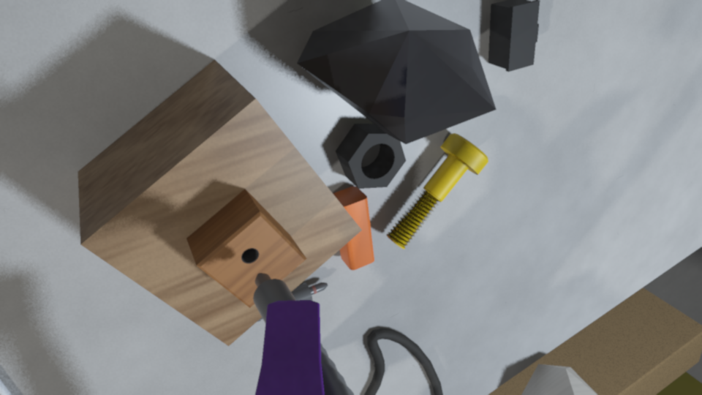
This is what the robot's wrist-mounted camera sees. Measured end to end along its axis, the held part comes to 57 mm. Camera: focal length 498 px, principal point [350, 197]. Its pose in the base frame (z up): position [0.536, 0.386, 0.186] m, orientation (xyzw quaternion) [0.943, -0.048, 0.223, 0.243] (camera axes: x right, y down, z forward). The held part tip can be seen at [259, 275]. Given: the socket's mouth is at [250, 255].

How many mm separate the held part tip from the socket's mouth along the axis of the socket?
8.8 mm

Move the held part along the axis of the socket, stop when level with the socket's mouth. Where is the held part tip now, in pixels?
[250, 258]

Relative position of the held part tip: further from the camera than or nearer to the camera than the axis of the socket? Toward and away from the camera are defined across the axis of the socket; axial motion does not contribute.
further

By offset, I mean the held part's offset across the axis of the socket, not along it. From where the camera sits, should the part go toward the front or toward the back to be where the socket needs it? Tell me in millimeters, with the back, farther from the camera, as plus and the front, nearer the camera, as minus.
-1.0 mm

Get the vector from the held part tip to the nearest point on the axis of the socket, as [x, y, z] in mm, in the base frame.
[-0.1, 1.0, 0.0]

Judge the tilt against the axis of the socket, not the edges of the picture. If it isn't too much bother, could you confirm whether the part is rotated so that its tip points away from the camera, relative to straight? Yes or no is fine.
Yes

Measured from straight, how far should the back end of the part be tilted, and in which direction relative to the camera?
4.1°, away from the camera

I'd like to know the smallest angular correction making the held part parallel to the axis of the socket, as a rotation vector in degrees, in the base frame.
[4, 0, 0]

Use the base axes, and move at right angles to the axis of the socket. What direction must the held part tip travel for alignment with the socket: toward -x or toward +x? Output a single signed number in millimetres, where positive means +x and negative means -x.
-0.1

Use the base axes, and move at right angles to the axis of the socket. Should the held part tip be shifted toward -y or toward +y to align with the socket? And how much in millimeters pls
1.0 mm +y
